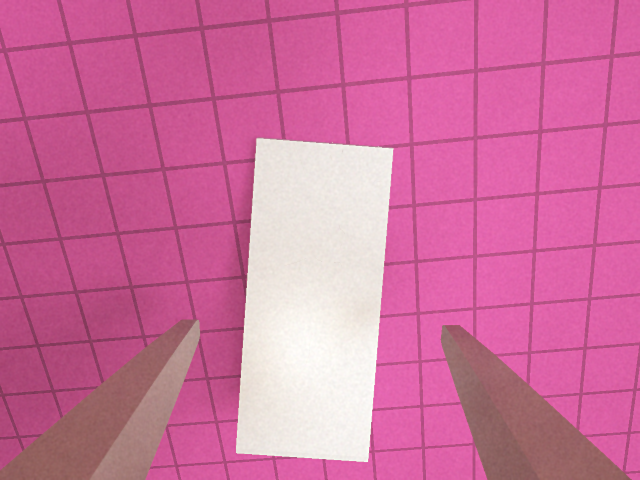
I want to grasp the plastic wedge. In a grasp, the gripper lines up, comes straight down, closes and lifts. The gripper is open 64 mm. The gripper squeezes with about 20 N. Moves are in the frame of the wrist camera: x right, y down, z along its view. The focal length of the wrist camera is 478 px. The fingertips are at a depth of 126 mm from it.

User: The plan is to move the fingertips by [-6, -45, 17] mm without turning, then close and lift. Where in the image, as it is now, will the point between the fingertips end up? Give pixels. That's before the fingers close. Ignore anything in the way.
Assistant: [300, 170]

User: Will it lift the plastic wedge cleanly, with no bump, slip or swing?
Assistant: No.
